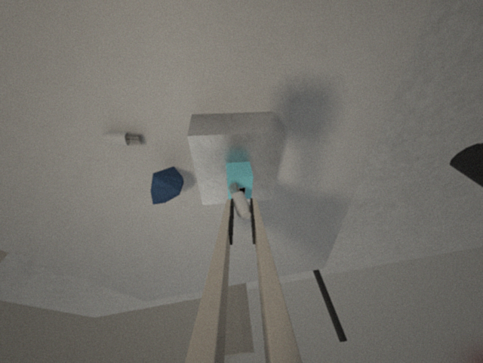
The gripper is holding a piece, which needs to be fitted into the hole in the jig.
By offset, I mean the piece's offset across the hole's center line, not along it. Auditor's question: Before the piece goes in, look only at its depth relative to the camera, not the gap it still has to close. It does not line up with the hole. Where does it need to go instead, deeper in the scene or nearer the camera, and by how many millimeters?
Deeper in the scene, 12.9 mm
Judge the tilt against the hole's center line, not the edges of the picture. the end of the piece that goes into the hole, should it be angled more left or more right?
right
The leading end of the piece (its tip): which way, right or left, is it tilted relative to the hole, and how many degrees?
Left, 13°
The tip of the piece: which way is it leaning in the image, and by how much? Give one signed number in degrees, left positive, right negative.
13°
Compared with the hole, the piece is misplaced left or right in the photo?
Left
